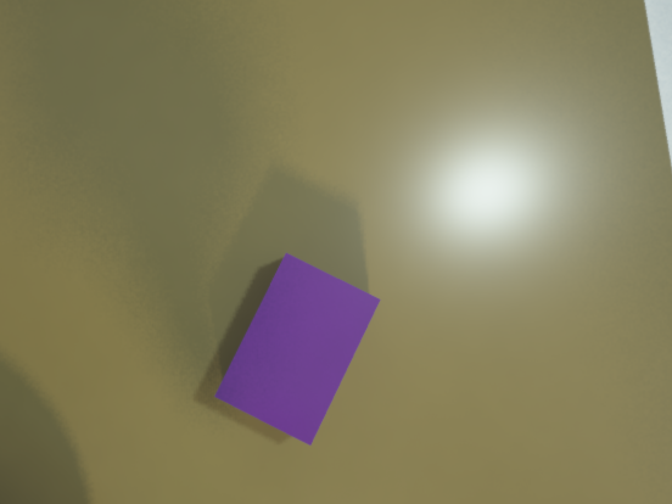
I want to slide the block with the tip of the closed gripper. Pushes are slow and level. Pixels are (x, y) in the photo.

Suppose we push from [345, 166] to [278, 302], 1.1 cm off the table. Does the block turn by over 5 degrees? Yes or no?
Yes
